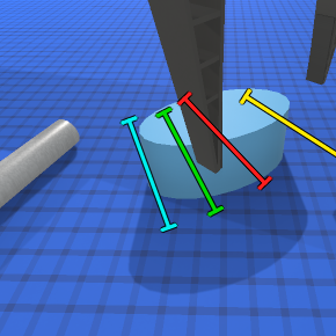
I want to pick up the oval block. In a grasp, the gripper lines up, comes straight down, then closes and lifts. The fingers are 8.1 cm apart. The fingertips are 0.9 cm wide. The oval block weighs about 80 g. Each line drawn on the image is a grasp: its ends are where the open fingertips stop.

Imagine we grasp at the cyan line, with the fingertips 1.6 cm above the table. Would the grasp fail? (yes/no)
yes
